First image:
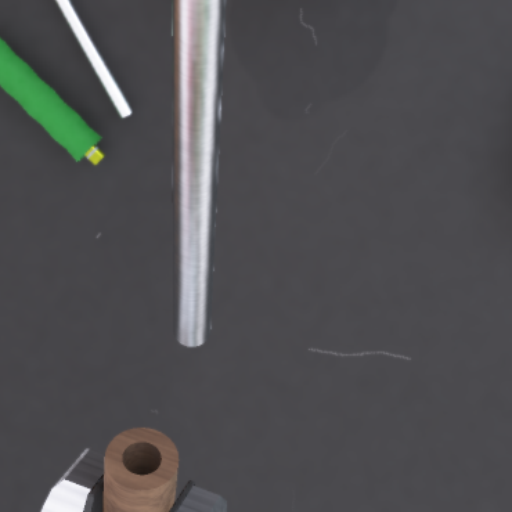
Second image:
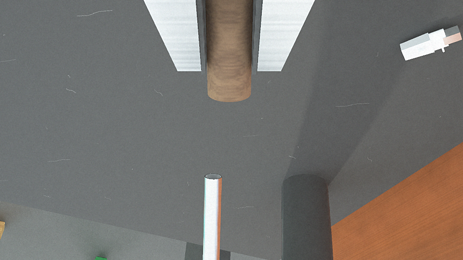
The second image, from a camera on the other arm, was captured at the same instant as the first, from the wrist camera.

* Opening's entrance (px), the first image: (141, 458)
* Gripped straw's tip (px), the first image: (191, 329)
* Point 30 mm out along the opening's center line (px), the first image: (150, 336)
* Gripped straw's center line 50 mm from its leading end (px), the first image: (196, 130)
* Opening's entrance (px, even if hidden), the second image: (229, 93)
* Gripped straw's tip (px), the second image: (213, 176)
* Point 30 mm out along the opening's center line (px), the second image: (229, 183)
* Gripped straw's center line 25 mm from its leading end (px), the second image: (211, 248)
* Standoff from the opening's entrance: 30.0 mm
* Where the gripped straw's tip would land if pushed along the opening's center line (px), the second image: (211, 87)
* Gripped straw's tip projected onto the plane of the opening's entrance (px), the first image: (179, 451)

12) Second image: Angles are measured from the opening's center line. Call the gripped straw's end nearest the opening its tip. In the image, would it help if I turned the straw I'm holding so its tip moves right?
No

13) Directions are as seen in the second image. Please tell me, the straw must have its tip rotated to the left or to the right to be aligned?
To the left.

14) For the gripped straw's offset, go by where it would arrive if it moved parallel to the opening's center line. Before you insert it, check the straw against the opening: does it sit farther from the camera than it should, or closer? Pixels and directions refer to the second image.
Farther

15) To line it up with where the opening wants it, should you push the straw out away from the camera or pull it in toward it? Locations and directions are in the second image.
Pull in

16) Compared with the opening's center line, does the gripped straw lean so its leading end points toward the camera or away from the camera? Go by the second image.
Away

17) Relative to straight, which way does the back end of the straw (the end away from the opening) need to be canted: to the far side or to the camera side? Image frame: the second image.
Far side

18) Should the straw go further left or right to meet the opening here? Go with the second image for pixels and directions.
right

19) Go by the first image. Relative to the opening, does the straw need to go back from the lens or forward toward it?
Forward toward the lens, 1.9 mm.

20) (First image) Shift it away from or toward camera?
Toward
